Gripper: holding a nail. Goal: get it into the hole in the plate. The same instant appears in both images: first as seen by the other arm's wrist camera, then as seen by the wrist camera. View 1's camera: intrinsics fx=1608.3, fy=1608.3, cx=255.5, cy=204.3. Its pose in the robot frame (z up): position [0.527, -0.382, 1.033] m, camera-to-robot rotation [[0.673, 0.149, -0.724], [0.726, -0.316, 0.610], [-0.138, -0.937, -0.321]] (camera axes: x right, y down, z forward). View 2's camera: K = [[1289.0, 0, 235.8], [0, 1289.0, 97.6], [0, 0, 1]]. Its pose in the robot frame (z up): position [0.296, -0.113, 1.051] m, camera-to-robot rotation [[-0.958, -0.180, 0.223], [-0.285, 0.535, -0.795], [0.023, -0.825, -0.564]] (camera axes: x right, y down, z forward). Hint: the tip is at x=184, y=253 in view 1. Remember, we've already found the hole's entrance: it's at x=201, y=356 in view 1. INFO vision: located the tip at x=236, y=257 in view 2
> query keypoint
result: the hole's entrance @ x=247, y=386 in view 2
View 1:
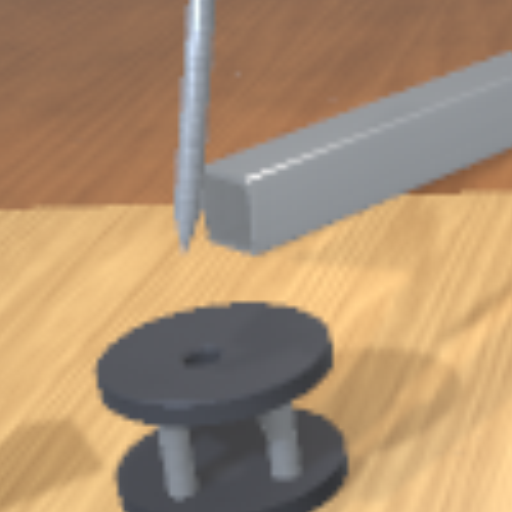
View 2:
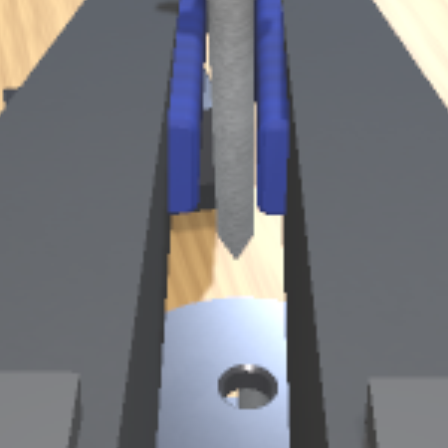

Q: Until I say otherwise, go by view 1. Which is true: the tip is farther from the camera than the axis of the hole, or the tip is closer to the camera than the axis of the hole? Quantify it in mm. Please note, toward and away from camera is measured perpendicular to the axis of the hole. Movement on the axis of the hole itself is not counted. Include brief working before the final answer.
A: View 1: tip at x=184, y=253, hole at x=201, y=356
View 2: tip at x=236, y=257, hole at x=247, y=386
Let g be the gap along the axis, d the offset away from view 1's camera, and s the offset to the right in view 1
s ≈ -0.1 mm
In view 1 it looks 17.1 mm out along the axis: 0.92 g + 0.4 d = 17.1
In view 2 it looks 15.8 mm out along the axis: 0.68 g - 0.57 d - 0.45 s = 15.8
Solving: g = 20.2 mm, d = -3.6 mm
Answer: closer, 3.6 mm

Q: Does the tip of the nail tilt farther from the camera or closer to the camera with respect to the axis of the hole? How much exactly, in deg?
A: closer, 15°

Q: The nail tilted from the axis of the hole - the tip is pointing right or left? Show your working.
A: Tip at x=184, y=253
30 mm back along its center line: x=197, y=70
If it were straight, that would be at x=155, y=77
The difference has a component of 42.9 px right
At about 6.22 px/mm, that's 42.9 / 6.22 = 6.9 mm
Its upper end leans asin(6.9 / 30) = 13° that way, so its tip points left
Answer: left

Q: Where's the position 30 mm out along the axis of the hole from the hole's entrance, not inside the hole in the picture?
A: x=174, y=190

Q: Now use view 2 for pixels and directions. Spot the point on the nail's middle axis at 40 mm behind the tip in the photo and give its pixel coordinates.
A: x=232, y=67

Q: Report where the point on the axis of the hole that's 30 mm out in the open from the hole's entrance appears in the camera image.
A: x=254, y=211

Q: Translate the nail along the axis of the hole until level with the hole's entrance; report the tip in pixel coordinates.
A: x=232, y=370

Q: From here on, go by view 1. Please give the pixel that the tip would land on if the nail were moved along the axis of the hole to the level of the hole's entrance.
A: x=202, y=364
